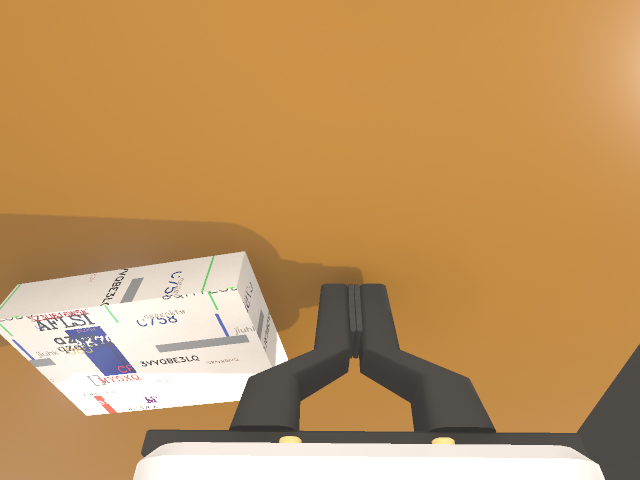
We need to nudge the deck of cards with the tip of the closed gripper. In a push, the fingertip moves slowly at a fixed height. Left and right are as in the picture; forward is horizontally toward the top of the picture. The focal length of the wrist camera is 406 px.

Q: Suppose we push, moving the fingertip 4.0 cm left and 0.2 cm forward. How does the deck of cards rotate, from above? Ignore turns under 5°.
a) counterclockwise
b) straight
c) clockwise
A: a

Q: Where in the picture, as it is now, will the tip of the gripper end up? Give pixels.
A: (232, 294)

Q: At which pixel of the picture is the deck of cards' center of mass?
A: (157, 342)

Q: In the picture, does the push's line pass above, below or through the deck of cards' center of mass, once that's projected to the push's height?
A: Above it
